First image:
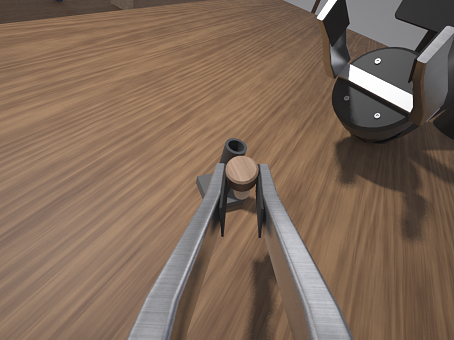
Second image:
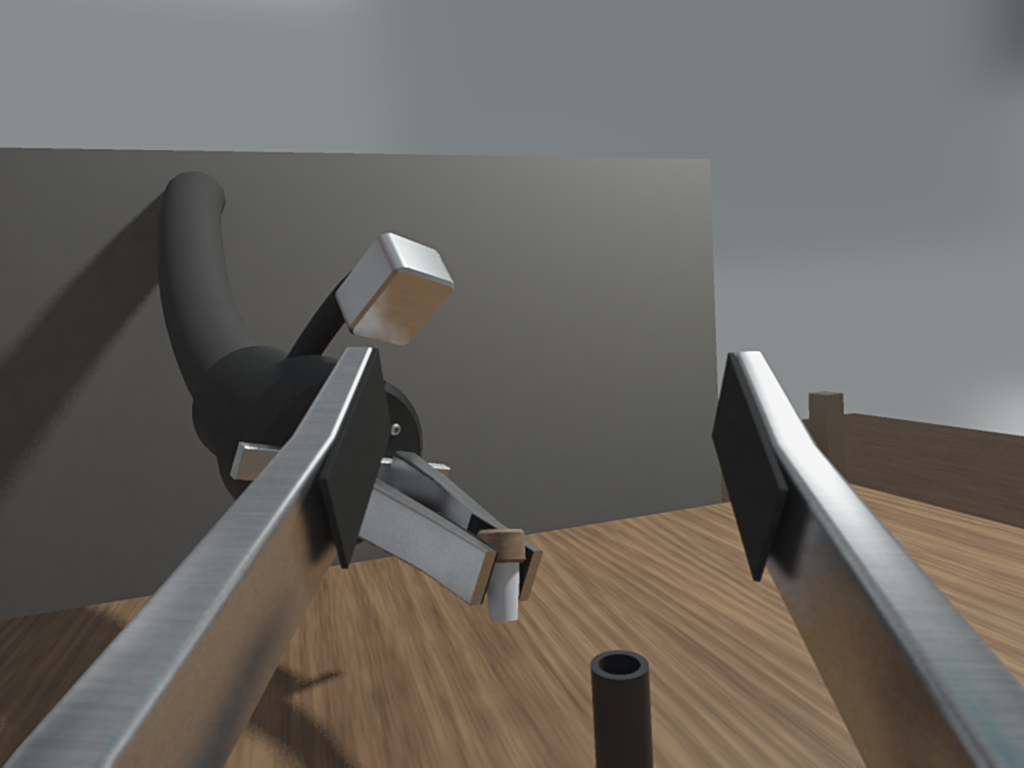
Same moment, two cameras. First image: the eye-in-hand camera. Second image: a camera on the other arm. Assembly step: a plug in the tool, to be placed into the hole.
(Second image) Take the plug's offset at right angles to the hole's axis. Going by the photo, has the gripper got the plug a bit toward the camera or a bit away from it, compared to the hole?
A bit away from the camera, 25.7 mm.
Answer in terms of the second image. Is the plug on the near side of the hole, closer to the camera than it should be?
No
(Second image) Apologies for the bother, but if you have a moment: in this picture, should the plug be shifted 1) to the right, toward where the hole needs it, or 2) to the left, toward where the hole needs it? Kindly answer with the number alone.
1
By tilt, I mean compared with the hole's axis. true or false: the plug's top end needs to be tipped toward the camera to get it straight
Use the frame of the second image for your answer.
true
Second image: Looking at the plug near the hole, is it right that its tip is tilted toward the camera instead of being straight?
Yes
